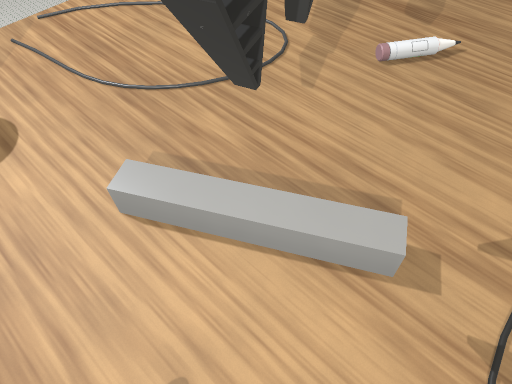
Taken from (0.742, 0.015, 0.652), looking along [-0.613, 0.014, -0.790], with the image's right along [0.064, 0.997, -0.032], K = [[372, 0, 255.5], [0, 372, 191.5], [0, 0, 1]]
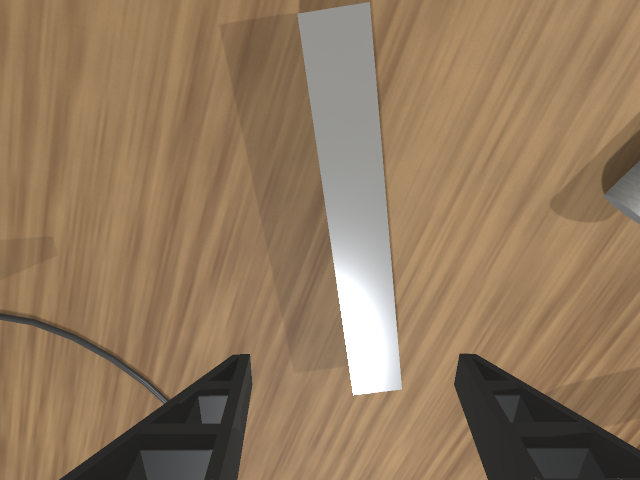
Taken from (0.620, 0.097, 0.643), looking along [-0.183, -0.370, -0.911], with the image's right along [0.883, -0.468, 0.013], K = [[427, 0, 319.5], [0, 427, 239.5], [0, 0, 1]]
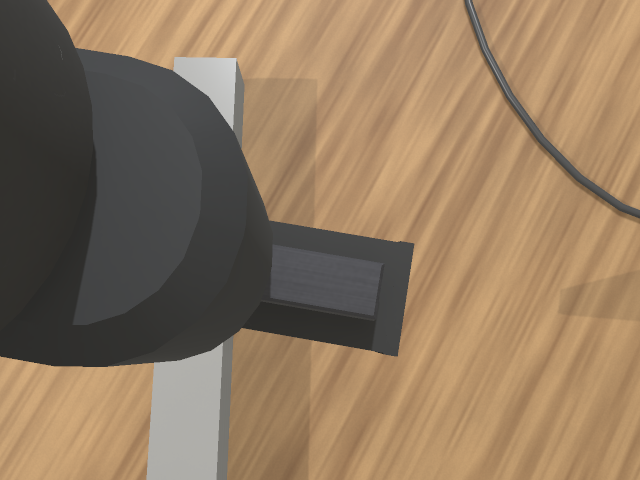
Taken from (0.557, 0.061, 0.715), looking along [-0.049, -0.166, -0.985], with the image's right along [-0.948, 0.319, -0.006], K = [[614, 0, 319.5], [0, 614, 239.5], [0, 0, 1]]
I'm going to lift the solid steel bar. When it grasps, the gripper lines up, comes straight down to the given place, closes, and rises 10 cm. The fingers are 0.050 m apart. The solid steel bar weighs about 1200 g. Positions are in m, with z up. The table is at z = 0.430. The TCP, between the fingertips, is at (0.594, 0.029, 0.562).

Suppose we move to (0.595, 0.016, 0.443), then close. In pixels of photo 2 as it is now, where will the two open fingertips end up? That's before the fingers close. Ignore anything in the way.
(297, 225) and (395, 225)

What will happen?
It's held firmly, and lifts cleanly.

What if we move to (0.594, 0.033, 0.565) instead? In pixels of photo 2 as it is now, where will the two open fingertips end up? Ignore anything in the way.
(239, 368) and (455, 367)

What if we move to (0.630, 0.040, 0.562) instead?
(362, 273) and (590, 274)
